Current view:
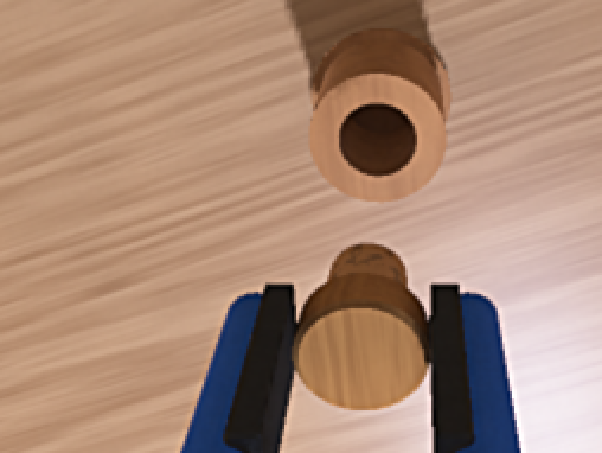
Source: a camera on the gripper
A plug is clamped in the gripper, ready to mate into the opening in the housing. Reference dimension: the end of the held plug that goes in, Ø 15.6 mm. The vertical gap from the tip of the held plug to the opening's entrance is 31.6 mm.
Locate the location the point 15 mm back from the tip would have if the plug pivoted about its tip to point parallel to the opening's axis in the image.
(364, 322)
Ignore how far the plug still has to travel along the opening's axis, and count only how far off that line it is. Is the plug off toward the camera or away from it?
away
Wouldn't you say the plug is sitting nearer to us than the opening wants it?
No
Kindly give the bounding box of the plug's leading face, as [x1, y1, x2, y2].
[329, 242, 406, 308]
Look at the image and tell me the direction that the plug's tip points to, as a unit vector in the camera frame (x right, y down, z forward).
[0.00, -0.47, 0.88]
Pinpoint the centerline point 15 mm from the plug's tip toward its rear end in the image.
(364, 322)
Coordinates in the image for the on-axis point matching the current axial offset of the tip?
(371, 207)
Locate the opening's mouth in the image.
(377, 140)
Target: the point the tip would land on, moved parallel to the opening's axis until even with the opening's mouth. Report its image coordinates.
(374, 201)
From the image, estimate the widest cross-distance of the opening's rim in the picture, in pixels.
79
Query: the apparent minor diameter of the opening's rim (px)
73
